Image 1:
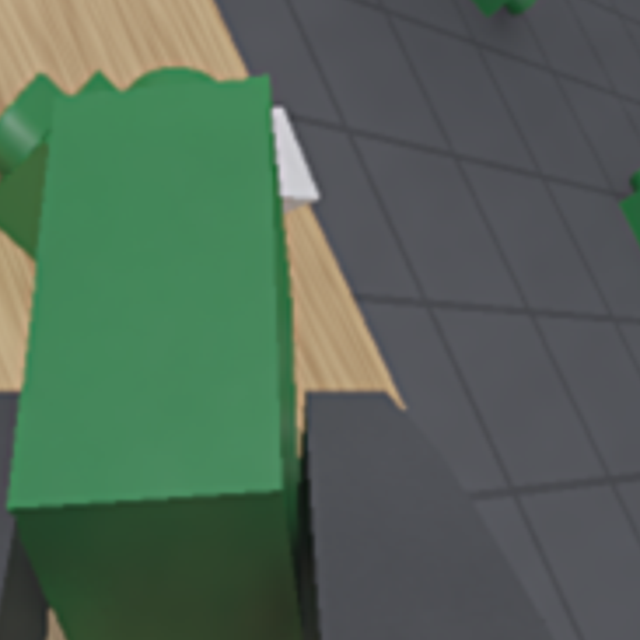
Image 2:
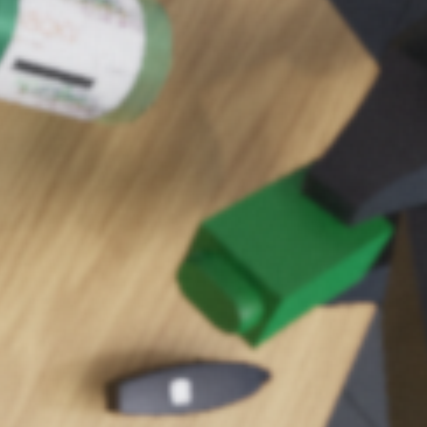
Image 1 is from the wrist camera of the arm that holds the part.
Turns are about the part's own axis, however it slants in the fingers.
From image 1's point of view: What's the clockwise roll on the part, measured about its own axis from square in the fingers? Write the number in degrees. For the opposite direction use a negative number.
-6
